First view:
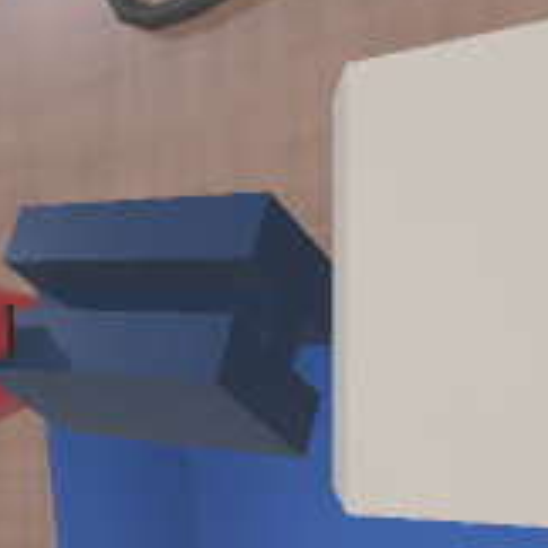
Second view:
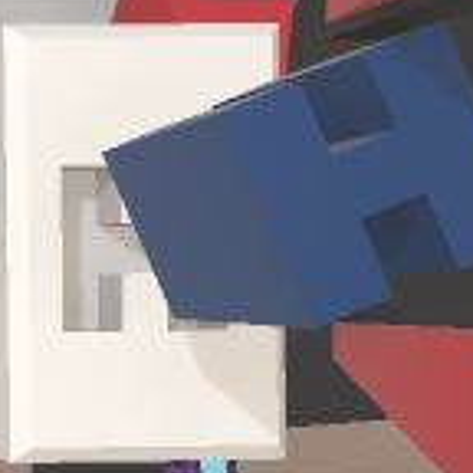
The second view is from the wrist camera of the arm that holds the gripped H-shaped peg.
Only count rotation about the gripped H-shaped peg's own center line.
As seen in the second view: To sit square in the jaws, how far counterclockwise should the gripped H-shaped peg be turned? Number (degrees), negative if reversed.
-22
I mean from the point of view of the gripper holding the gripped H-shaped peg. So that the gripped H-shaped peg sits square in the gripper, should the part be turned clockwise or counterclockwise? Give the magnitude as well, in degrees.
Clockwise, 22°
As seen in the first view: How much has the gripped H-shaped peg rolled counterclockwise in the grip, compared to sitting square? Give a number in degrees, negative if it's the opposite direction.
-22
